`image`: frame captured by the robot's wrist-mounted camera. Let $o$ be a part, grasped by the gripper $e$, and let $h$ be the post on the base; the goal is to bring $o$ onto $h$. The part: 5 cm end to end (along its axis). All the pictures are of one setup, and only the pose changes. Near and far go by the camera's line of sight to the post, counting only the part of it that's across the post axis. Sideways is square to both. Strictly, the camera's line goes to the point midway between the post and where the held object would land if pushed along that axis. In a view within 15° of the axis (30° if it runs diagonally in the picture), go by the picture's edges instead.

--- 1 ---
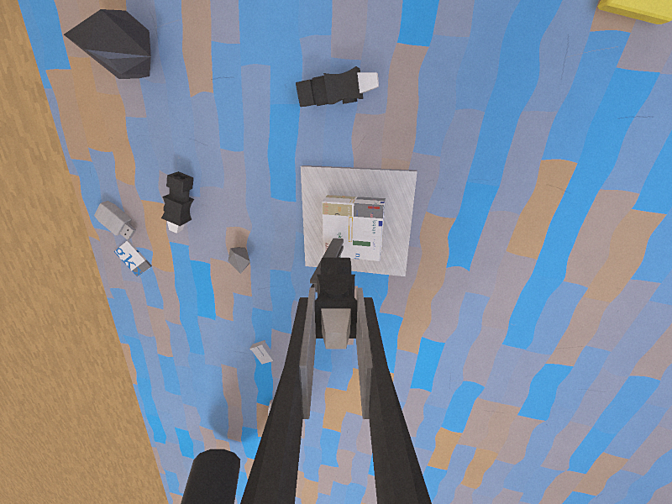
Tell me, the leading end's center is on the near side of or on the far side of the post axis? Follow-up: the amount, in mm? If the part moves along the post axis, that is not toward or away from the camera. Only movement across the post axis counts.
Near side, 22.9 mm
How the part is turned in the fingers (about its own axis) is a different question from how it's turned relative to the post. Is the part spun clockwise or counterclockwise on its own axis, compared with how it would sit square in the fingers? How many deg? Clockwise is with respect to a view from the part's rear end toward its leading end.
0°
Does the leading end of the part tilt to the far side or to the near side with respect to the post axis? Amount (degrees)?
Far side, 5°
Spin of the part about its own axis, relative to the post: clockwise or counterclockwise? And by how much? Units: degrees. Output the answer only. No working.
0°
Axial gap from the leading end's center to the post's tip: 11.2 mm

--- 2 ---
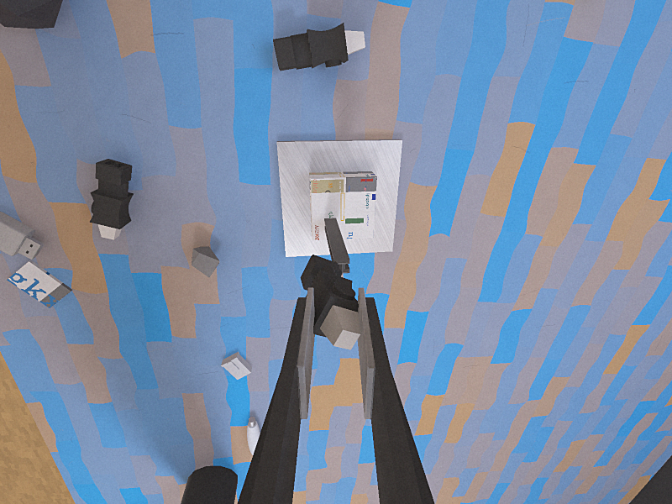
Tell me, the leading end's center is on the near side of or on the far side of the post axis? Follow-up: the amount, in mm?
Near side, 2.2 mm
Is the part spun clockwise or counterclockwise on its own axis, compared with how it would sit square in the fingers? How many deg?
Clockwise, 28°
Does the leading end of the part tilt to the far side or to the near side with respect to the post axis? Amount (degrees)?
Near side, 2°
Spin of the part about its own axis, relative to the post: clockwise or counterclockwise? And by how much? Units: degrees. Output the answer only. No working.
Clockwise, 28°
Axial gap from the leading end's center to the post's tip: 1.3 mm

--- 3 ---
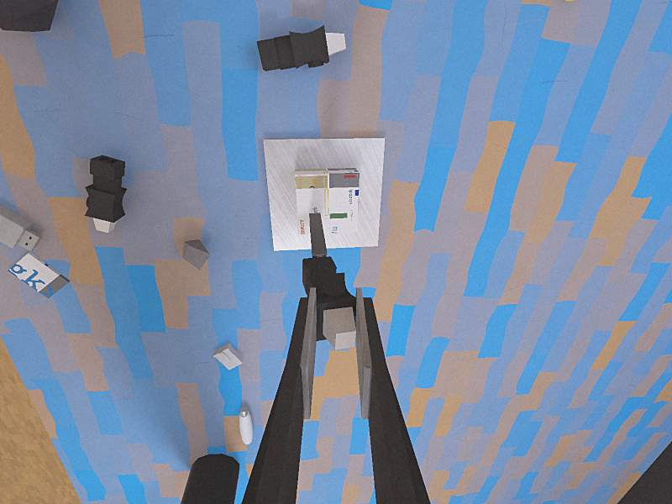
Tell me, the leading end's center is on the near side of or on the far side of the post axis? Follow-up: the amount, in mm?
Near side, 0.7 mm
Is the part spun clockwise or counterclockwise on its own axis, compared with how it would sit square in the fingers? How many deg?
Clockwise, 3°
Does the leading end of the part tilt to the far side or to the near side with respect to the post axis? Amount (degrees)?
Near side, 1°
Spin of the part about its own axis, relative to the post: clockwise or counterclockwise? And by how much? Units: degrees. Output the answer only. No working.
Clockwise, 3°
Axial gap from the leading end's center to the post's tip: 11.8 mm

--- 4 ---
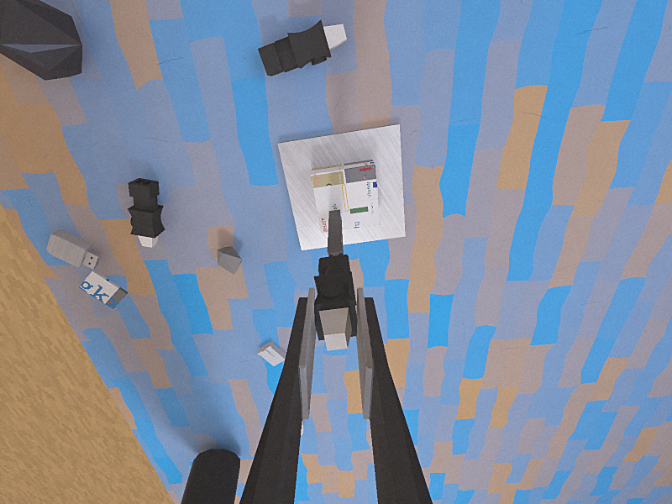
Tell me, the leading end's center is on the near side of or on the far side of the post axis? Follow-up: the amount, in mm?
Near side, 0.2 mm
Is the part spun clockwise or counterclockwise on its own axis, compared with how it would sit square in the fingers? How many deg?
Counterclockwise, 8°
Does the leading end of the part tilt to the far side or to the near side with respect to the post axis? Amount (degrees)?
0°
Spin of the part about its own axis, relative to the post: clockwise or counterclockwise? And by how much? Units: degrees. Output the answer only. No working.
0°
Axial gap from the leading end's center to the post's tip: 11.4 mm

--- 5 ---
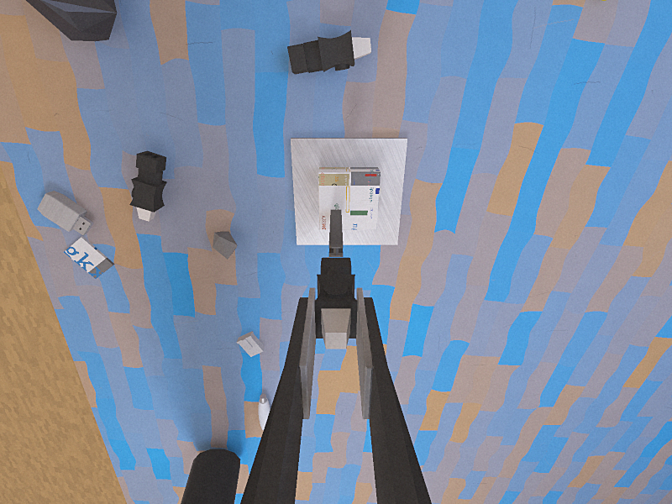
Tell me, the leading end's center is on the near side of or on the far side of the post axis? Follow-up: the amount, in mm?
0.0 mm
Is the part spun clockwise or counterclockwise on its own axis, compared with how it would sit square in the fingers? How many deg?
0°
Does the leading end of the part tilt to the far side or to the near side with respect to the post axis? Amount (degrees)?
0°
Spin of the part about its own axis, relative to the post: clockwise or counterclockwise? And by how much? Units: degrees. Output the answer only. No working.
0°
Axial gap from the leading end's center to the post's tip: 20.4 mm

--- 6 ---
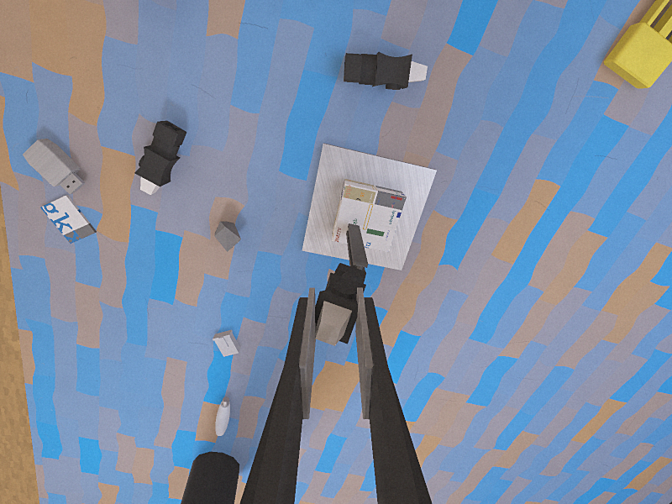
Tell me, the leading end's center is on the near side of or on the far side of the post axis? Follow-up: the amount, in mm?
Near side, 2.1 mm
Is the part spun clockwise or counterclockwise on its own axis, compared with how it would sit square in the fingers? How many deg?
Clockwise, 16°
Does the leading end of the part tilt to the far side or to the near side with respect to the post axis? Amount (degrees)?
Far side, 9°
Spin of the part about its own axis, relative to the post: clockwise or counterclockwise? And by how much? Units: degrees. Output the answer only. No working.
Clockwise, 3°
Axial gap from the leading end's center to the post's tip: 12.0 mm
